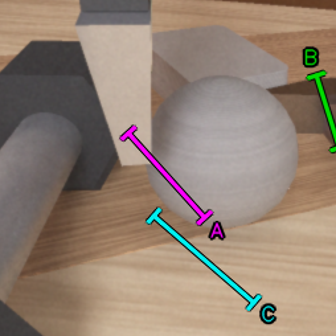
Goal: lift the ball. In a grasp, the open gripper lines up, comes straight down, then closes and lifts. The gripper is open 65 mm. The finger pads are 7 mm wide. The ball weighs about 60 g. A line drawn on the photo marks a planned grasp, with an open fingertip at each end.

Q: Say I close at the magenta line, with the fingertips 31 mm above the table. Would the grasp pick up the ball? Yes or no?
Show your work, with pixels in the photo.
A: Open fingertips: [128, 133] and [204, 217]
Way in: clear.
The fingers overlap it by 16 mm from their tips.
They meet a corner or a slope.
That's too steep for friction to hold.
Answer: No
